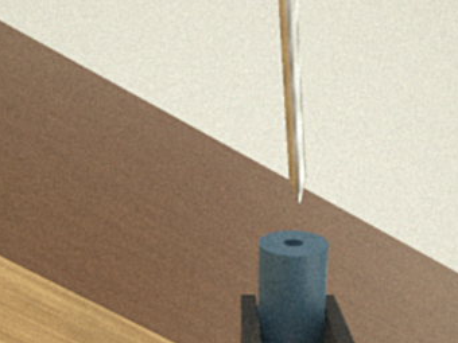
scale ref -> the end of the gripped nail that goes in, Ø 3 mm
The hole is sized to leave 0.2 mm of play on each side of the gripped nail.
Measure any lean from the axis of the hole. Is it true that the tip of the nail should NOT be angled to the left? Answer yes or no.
no
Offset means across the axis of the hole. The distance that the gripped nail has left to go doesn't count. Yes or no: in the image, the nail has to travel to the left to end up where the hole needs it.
Yes
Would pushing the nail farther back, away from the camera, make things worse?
Yes
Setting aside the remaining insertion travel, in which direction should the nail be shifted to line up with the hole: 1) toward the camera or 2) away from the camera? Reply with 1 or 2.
1
